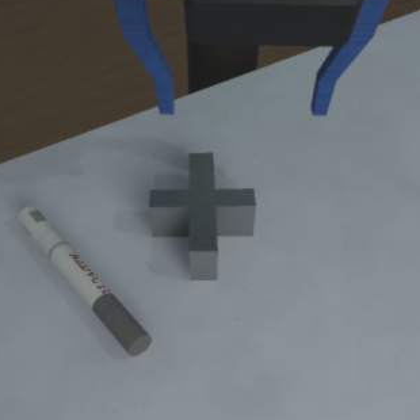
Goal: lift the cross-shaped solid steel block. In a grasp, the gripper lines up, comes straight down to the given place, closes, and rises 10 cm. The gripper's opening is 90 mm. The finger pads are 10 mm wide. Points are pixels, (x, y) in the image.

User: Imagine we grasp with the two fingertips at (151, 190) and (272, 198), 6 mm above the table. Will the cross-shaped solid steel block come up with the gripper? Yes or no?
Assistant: Yes
